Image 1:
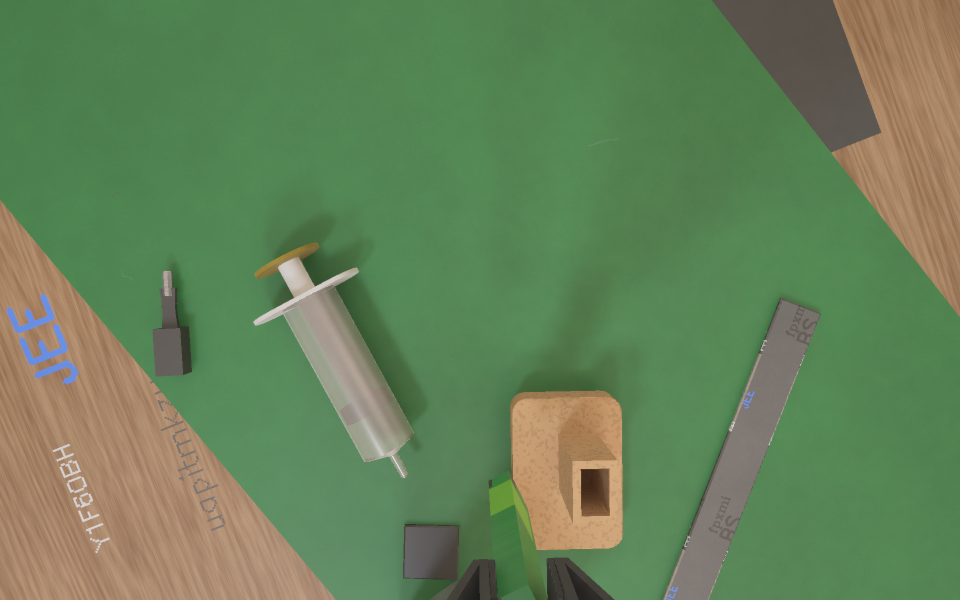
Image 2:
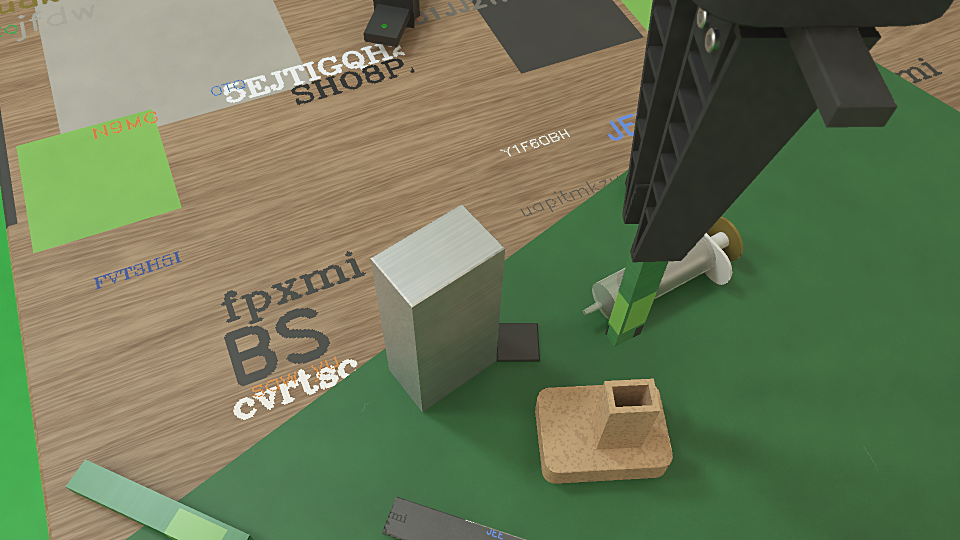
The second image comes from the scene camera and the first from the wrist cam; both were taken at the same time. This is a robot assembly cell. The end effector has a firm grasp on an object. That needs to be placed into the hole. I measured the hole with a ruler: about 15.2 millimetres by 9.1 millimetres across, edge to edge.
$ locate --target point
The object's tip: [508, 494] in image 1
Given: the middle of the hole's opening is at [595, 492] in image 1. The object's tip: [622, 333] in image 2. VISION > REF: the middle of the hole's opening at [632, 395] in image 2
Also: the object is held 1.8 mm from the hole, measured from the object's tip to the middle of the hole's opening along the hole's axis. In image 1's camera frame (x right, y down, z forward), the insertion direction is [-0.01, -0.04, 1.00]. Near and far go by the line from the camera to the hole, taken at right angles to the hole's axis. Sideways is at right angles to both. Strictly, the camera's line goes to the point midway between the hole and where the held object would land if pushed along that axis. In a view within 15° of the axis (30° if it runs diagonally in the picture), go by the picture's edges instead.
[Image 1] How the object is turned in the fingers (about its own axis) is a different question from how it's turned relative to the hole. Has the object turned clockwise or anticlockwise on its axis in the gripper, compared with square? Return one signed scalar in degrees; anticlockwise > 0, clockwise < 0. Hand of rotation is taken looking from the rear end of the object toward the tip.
25.1

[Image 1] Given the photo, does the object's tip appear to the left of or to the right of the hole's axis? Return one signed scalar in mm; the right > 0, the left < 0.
-26

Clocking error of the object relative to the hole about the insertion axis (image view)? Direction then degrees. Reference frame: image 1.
CCW 25.1 deg

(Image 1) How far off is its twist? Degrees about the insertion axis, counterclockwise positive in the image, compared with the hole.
+25.1

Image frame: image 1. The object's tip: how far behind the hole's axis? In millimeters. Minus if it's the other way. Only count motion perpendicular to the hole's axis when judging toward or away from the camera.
-9

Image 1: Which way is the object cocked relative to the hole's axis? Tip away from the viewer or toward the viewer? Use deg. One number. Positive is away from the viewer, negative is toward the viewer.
0.0
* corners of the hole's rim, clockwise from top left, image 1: [580, 469], [609, 468], [609, 515], [581, 516]
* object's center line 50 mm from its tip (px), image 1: [516, 555]
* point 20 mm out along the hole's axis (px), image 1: [606, 513]
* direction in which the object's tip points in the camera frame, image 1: [-0.01, -0.04, 1.00]
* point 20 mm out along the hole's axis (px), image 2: [641, 373]
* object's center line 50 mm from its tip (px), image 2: [646, 267]
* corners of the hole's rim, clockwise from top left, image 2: [611, 386], [648, 384], [652, 405], [615, 407]
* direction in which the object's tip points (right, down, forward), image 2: [-0.02, 0.56, 0.83]
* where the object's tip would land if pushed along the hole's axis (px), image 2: [622, 335]
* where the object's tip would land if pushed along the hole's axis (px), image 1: [507, 492]
